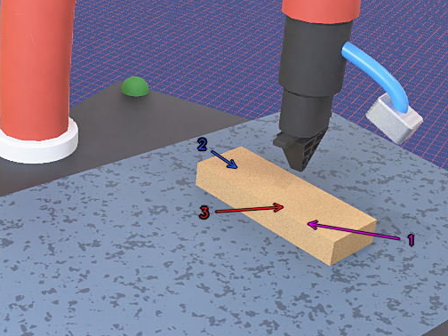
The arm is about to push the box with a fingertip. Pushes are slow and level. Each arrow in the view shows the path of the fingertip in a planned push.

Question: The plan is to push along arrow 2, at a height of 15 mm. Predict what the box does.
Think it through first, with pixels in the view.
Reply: The push goes from (212, 151) to (235, 167).
In the view, it goes mostly right.
The center of mass is at (282, 201).
The push's line passes through the center of mass.
Pushing right, through the center of mass, slides it with almost no turn.
Answer: It slides along with almost no turn.
